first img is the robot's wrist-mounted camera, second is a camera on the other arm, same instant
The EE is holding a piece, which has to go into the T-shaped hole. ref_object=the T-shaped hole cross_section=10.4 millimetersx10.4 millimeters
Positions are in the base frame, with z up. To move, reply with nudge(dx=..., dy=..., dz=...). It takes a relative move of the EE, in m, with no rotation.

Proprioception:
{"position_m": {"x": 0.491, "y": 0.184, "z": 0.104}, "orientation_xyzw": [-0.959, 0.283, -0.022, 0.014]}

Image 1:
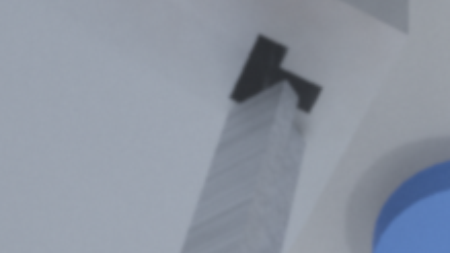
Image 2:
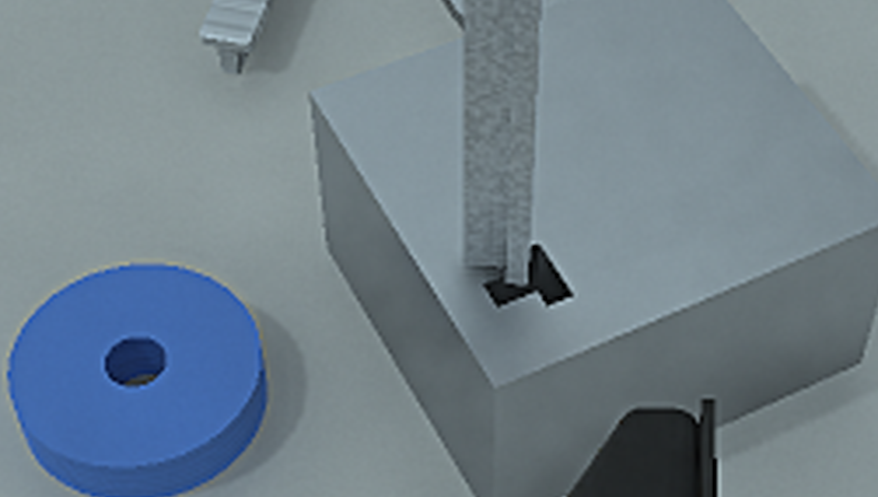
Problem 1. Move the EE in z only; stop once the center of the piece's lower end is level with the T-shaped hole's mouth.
nudge(dx=0.000, dy=0.000, dz=0.000)

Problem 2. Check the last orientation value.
[-0.959, 0.283, -0.022, 0.014]
